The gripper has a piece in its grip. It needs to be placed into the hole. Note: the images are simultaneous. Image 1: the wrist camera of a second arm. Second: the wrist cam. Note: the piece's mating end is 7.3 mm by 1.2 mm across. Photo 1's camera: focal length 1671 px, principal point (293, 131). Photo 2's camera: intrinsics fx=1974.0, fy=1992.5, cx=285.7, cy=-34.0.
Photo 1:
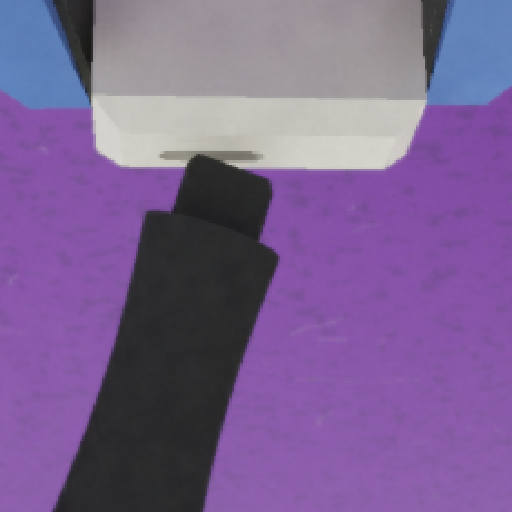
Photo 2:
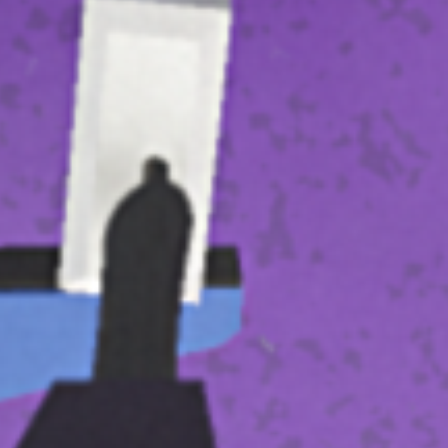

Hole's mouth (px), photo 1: (211, 156)
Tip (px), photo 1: (233, 167)
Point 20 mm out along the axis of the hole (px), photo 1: (211, 406)
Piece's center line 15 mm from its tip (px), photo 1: (179, 346)
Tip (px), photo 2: (152, 188)
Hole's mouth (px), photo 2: (151, 203)
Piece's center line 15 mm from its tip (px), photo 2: (139, 312)
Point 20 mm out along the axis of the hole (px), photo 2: (138, 308)
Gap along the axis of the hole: 1.0 mm
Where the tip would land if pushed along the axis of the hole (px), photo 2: (152, 184)
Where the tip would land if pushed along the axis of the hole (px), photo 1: (233, 156)

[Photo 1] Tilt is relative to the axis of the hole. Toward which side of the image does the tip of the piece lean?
Right

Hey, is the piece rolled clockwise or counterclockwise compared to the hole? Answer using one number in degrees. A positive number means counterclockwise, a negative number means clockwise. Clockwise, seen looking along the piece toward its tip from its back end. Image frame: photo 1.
-13

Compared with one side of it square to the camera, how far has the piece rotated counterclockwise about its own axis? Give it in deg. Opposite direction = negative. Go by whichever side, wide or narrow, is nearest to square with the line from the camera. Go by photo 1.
-10

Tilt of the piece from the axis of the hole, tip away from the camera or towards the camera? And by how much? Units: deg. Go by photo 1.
0°
